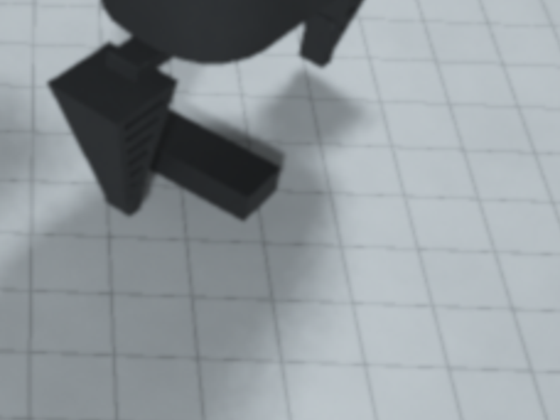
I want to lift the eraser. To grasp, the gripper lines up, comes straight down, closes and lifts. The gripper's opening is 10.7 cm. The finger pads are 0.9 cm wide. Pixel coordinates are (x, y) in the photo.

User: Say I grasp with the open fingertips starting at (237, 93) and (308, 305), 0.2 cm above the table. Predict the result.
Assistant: It slips out as the fingers close.
